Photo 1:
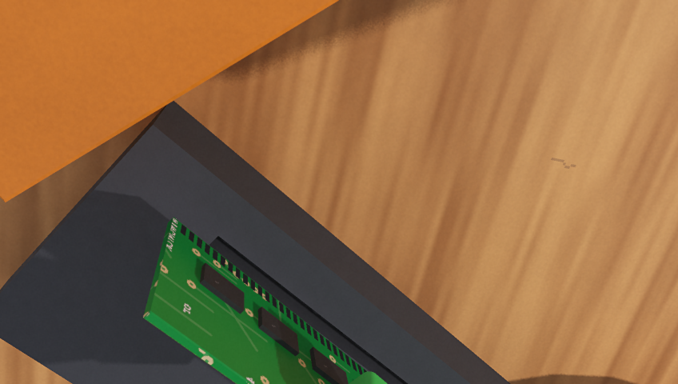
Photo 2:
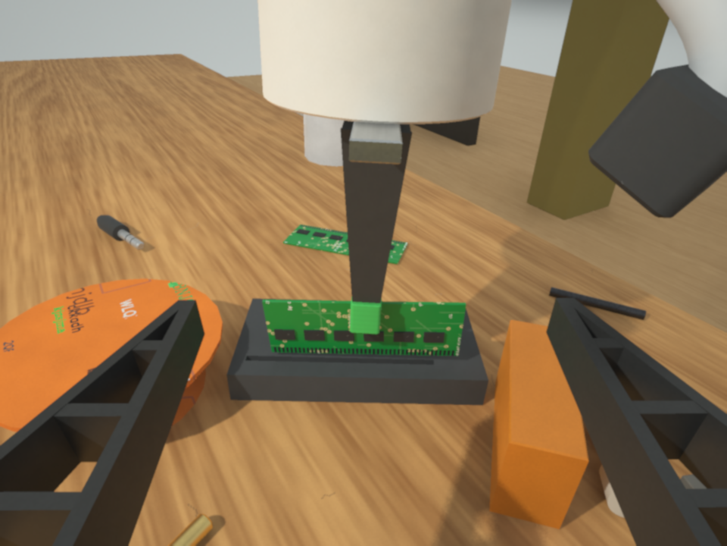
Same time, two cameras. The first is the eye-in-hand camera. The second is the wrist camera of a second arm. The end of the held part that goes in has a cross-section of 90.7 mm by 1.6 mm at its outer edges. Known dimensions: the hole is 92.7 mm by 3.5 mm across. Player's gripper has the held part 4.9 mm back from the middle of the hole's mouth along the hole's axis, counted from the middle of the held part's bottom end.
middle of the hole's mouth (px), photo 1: (369, 362)
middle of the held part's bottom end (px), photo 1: (333, 348)
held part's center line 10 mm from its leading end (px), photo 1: (339, 377)
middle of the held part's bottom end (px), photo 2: (364, 353)
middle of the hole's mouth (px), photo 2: (340, 360)
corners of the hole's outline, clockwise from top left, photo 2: (247, 355), (432, 359), (433, 364), (246, 360)
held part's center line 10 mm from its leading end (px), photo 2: (364, 338)
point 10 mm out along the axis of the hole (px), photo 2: (340, 344)
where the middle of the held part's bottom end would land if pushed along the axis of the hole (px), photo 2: (364, 360)
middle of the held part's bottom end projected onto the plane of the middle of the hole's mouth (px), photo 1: (332, 334)
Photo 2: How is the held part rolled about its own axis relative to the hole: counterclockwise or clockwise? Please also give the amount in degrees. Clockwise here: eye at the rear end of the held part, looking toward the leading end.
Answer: 2.2° clockwise
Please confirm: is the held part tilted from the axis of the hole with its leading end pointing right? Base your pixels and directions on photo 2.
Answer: yes
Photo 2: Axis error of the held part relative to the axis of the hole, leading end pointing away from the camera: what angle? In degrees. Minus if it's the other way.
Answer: +6.4
